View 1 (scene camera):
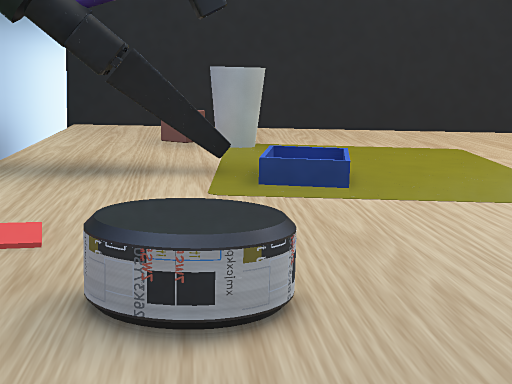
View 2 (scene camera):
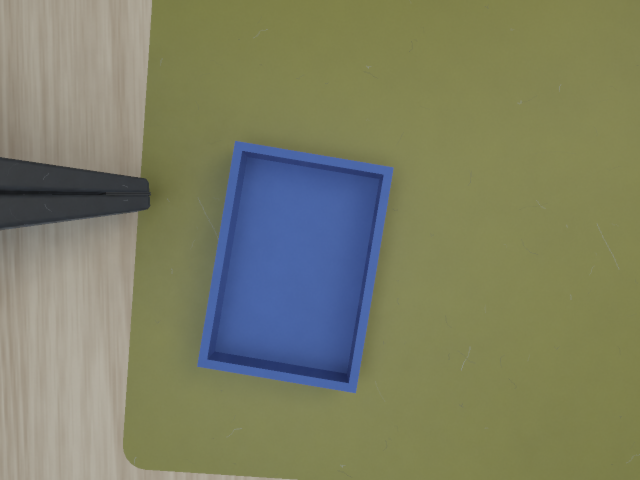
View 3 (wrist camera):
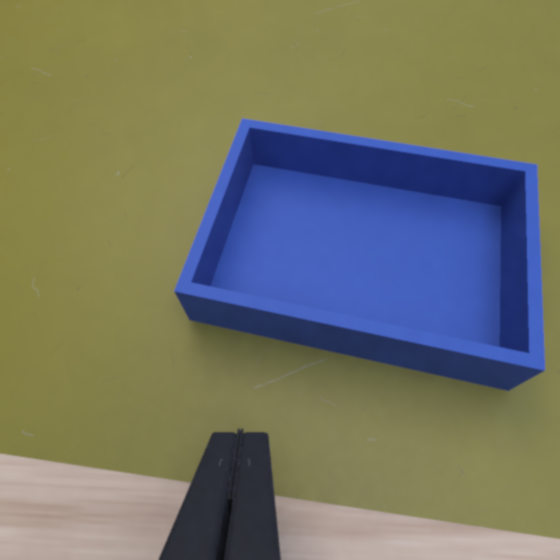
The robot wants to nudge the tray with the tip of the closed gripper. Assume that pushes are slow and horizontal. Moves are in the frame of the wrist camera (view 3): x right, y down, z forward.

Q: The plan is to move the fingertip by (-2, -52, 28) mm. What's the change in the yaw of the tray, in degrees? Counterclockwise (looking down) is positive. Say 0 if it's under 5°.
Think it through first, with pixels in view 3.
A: The push goes from (242, 453) to (242, 257).
In view 3, it goes mostly up.
The center of mass is at (361, 248). Projected to the push's height, it's at (366, 230).
The push's line passes left of the center of mass.
Pushing up, left of the center of mass, turns it clockwise.
Answer: -17
